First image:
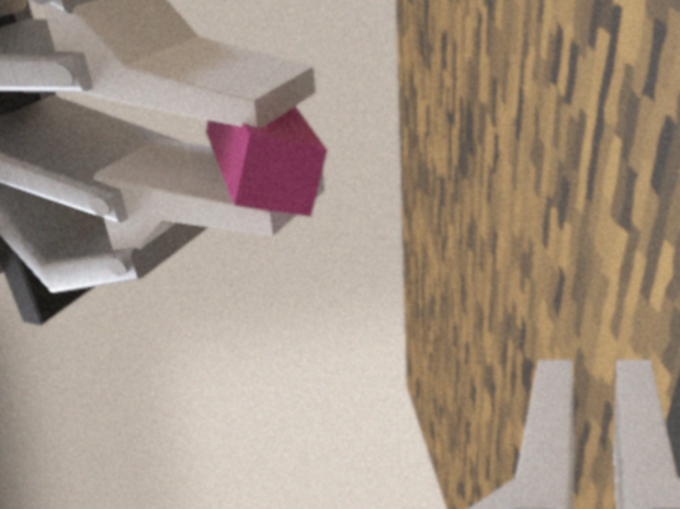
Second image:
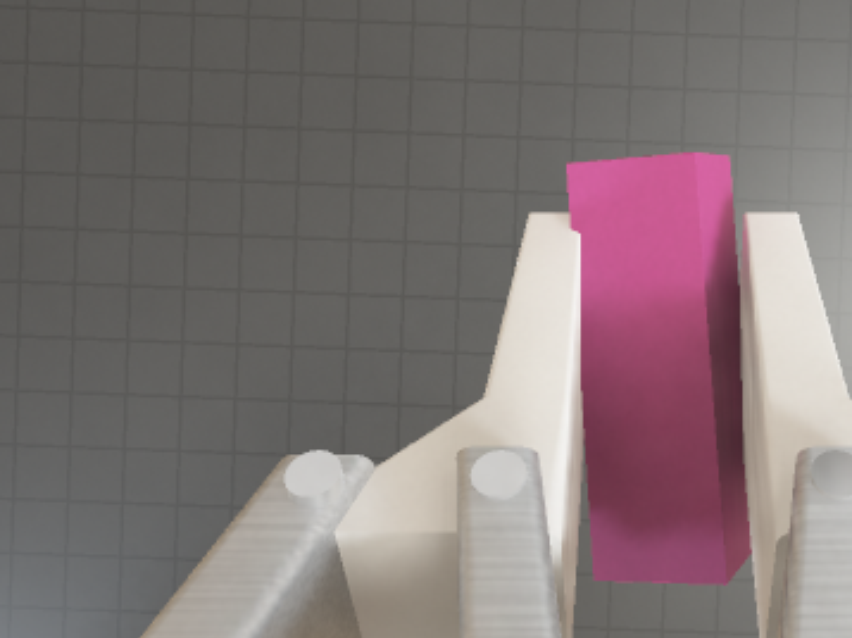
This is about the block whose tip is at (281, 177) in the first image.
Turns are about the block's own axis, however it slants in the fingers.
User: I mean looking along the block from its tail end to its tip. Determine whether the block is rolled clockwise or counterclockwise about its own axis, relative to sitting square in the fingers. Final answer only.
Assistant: Counterclockwise

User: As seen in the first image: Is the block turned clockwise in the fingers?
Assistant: Yes
